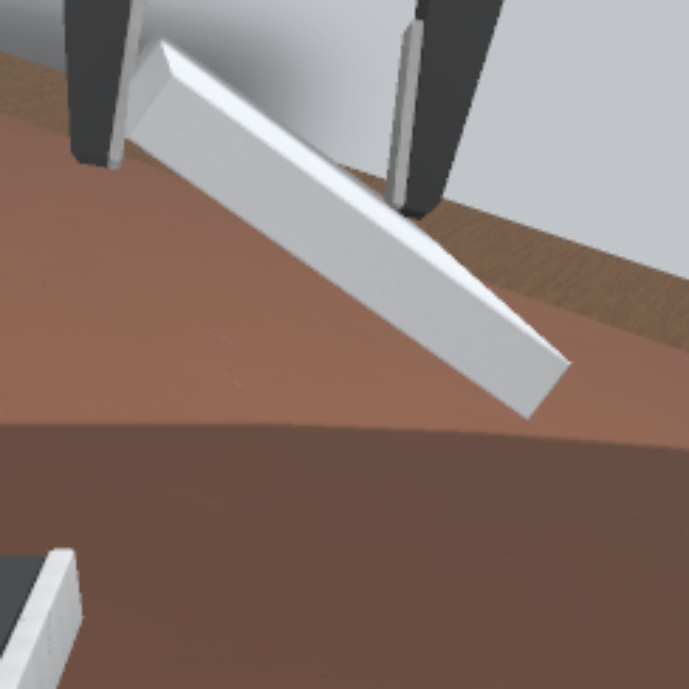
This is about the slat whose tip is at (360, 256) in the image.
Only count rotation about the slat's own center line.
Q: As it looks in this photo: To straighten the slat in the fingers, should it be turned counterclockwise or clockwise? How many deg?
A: 26.1° counterclockwise
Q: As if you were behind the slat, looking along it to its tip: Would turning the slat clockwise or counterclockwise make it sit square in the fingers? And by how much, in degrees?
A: 26.1° clockwise
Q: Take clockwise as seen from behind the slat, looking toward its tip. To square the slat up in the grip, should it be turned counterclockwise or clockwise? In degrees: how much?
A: 26.1° clockwise
